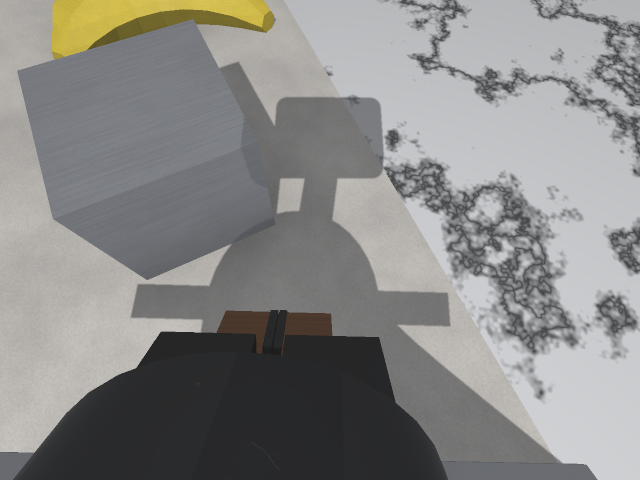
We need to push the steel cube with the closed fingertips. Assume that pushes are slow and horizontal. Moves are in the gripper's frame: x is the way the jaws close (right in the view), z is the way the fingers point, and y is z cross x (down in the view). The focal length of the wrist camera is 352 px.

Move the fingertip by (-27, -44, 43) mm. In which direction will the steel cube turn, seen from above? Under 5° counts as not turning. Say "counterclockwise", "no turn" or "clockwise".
counterclockwise
